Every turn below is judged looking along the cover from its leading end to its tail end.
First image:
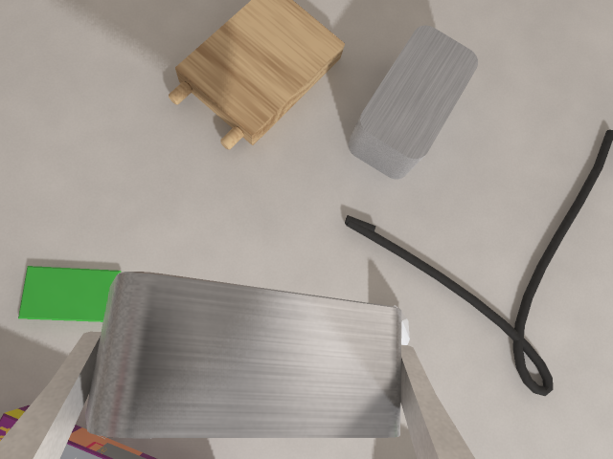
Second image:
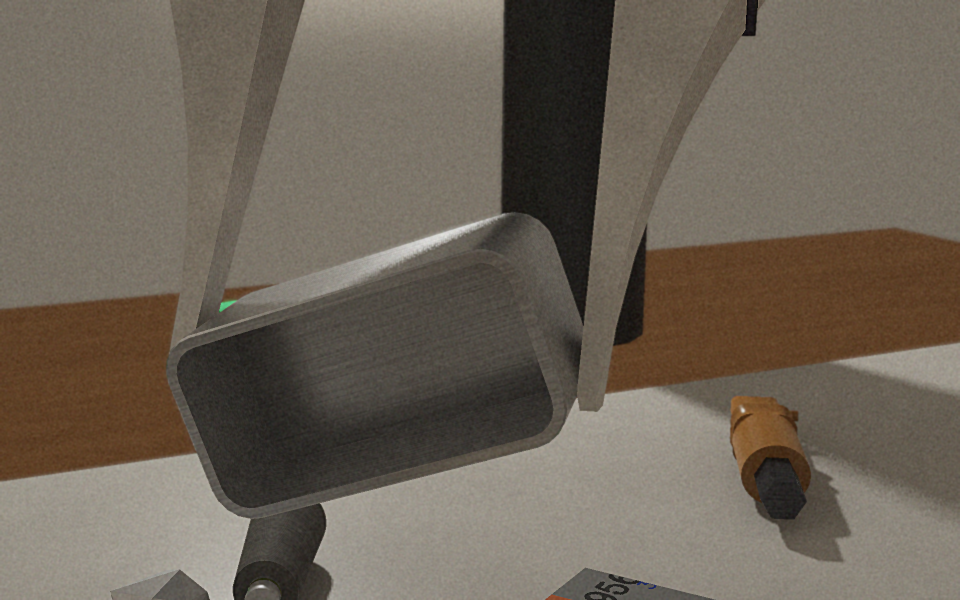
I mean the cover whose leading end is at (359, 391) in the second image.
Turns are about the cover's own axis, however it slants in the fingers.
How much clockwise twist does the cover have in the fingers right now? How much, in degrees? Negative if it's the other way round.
-20

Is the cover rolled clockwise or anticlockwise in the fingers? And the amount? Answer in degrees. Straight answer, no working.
anticlockwise, 20°
